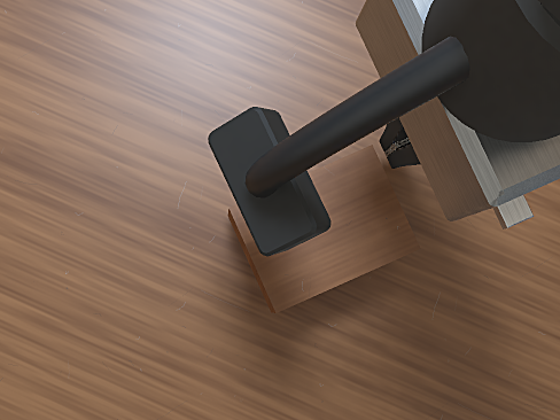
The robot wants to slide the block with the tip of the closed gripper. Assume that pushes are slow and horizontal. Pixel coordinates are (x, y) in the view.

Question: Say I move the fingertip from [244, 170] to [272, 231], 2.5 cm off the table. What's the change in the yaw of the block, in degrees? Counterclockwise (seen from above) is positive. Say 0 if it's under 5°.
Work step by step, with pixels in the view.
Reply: In the view, it goes mostly down.
The center of mass is at [319, 231].
The push's line passes left of the center of mass.
Pushing down, left of the center of mass, turns it counterclockwise.
Answer: 24
